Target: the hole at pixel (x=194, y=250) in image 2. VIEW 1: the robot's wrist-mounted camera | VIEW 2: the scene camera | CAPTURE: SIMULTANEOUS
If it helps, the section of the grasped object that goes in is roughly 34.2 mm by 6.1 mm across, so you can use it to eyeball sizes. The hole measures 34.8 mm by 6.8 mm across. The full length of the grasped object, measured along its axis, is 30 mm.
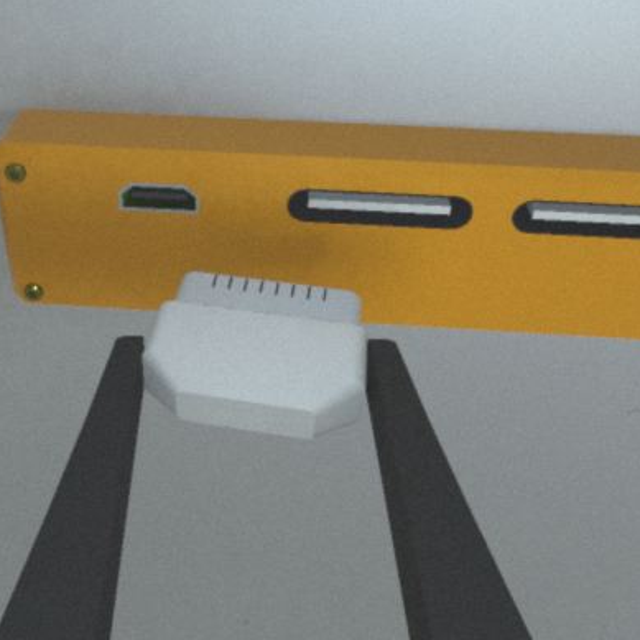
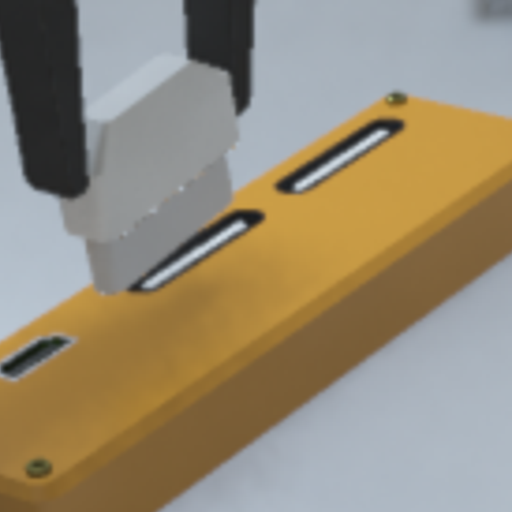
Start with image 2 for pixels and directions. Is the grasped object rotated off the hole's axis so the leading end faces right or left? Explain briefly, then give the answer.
Leading end at (165, 243)
20 mm back along its center line: (145, 139)
If it were straight, that would be at (153, 133)
The difference has a component of 8.5 px left
At about 6.16 px/mm, that's 8.5 / 6.16 = 1.4 mm
Its tail end leans asin(1.4 / 20) = 4° that way, so its leading end points right
So: right
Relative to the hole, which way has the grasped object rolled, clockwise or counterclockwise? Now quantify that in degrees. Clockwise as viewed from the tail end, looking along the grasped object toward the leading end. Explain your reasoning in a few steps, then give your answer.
Across its leading end, its midline runs from (150, 239) to (179, 247)
Matched to the hole, that would run from (150, 239) to (179, 247)
So it's rolled about 0°
So: 0 degrees
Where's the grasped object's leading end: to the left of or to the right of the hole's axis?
left
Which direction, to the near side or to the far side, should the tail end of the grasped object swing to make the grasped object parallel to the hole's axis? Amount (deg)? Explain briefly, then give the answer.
Leading end at (165, 243)
20 mm back along its center line: (145, 139)
If it were straight, that would be at (153, 133)
The difference has a component of 4.0 px to the near side
At about 2.52 px/mm, that's 4.0 / 2.52 = 1.6 mm
Its tail end leans asin(1.6 / 20) = 5° that way, so its leading end points to the far side
So: far side, 5 degrees
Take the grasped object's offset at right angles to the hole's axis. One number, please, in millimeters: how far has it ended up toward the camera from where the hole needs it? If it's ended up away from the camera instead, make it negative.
+22.8 mm
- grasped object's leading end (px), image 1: (270, 292)
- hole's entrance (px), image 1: (379, 209)
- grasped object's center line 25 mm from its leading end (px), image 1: (249, 393)
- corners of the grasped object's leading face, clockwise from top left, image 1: (183, 269), (361, 291), (358, 316), (184, 294)
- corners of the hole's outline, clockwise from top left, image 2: (117, 286), (239, 207), (269, 215), (148, 294)
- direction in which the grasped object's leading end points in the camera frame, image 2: [0.14, 0.85, 0.51]
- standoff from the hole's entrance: 13.1 mm
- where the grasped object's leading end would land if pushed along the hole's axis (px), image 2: (173, 313)
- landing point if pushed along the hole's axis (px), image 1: (272, 250)
